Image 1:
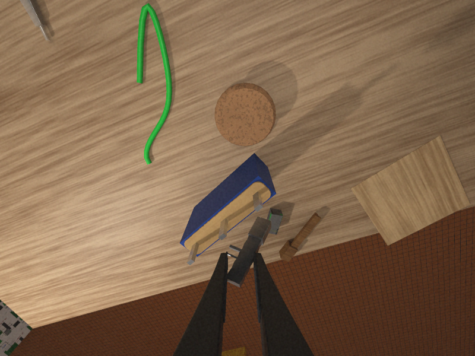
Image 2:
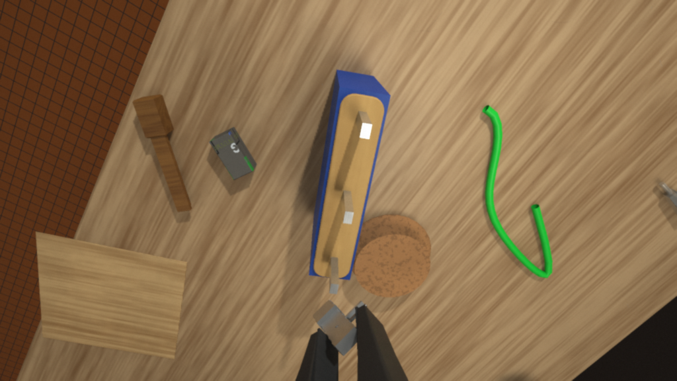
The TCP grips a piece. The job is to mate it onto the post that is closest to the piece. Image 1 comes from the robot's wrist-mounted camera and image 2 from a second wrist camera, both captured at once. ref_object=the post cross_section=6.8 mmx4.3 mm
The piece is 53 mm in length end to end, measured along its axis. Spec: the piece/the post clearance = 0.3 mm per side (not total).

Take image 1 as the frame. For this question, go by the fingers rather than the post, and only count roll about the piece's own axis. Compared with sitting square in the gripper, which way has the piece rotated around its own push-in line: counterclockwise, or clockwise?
It has rotated counterclockwise, by 7 degrees.
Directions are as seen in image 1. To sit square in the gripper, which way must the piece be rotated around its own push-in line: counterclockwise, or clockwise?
It must be rotated clockwise, by 7 degrees.
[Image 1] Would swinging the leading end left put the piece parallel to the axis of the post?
yes
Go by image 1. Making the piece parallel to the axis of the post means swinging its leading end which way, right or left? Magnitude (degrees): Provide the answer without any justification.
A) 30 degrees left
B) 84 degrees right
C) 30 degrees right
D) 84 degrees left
A
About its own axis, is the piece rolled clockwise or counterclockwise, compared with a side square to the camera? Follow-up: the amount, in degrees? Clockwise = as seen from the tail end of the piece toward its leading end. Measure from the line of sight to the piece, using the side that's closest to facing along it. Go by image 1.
18 degrees counterclockwise
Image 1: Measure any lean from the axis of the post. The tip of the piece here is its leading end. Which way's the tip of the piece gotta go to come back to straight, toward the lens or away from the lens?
Away
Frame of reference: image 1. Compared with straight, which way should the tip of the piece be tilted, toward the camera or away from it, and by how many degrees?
Away from the camera, 16°
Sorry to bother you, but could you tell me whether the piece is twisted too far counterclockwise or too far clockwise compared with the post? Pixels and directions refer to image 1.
Clockwise
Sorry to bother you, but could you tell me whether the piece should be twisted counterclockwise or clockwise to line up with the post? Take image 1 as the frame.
Counterclockwise
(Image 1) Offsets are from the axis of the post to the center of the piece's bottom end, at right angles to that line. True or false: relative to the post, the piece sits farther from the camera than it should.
True
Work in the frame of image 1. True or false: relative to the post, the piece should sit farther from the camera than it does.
False
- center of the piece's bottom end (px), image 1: [264, 221]
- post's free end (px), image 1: [258, 208]
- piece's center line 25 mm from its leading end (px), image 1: [251, 247]
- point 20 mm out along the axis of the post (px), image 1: [260, 221]
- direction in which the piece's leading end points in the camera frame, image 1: [0.46, -0.62, 0.64]
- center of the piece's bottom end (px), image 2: [326, 314]
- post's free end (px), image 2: [334, 288]
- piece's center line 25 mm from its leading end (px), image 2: [335, 324]
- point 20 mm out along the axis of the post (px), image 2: [334, 315]
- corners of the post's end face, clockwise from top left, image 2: [331, 283], [338, 284], [336, 294], [329, 293]
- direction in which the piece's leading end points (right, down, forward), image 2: [-0.19, 0.14, 0.97]
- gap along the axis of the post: 18.4 mm
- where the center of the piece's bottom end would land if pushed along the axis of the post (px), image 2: [326, 289]
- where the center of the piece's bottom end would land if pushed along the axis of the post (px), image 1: [262, 209]
